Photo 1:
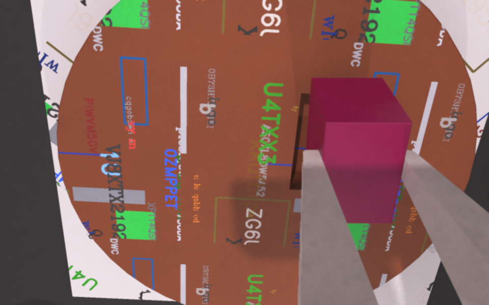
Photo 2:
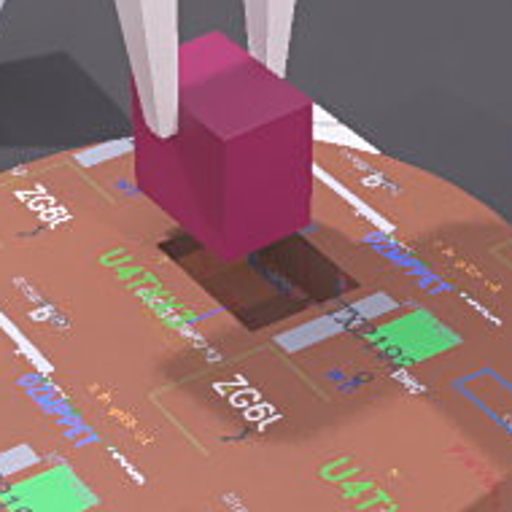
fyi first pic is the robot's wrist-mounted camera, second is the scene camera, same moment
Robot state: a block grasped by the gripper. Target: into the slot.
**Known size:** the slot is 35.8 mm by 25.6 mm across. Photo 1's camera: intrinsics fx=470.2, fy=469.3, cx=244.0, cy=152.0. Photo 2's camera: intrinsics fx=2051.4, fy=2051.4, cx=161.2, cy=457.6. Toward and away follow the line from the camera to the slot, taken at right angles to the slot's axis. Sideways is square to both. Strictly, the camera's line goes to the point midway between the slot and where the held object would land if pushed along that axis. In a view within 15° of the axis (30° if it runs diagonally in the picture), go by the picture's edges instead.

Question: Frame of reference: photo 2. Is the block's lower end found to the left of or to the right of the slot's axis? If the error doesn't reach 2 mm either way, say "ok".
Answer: left

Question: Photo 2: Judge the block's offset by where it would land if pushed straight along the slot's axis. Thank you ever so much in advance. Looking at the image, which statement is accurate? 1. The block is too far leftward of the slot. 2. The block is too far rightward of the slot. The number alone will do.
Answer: 1

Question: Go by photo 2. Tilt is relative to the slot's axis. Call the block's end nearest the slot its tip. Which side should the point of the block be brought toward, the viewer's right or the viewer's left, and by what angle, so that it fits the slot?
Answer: The viewer's right, 2°

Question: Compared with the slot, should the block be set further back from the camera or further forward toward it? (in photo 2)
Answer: Further forward

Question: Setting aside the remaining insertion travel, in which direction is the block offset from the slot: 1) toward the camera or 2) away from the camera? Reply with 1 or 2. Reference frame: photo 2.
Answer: 2

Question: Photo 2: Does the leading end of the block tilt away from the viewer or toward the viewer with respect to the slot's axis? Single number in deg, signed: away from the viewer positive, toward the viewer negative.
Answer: 3

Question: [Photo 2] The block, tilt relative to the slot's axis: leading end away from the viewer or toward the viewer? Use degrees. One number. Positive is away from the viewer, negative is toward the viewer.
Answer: 3

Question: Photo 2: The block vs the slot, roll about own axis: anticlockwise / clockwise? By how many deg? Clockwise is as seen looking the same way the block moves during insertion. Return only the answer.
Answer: anticlockwise, 4°

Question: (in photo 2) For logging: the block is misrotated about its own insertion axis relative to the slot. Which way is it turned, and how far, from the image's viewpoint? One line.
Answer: counterclockwise 4 degrees

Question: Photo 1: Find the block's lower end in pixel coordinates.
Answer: (341, 124)

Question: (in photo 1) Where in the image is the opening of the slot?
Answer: (333, 146)

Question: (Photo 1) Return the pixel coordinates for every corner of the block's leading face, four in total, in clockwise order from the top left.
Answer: (311, 77), (382, 77), (367, 166), (304, 166)

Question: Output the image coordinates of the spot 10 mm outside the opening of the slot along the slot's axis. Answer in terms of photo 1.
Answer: (338, 160)

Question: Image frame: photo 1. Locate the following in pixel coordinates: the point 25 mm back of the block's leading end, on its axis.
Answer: (357, 167)

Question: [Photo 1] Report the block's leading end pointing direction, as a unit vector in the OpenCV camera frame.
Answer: [0.00, -0.51, 0.86]

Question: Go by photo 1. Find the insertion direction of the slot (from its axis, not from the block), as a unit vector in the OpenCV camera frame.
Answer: [0.00, -0.46, 0.89]

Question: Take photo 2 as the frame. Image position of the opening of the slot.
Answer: (256, 264)

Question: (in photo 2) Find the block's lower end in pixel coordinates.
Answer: (222, 207)

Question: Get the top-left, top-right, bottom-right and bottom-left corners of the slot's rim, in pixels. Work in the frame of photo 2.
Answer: (154, 244), (261, 202), (362, 286), (251, 333)

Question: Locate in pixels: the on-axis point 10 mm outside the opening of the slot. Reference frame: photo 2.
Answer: (255, 223)

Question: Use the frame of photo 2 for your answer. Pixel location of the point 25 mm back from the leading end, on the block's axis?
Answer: (221, 101)

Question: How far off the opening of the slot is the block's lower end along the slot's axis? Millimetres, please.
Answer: 8 mm

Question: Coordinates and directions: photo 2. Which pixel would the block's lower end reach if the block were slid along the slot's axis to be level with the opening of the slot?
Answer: (224, 238)

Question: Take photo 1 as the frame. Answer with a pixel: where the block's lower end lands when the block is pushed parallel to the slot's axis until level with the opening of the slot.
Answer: (336, 114)

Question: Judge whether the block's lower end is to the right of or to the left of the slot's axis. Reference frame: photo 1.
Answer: right

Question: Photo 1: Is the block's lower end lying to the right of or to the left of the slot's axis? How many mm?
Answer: right, 5 mm

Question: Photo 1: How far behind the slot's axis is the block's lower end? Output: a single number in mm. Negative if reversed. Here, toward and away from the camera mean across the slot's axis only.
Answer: -10
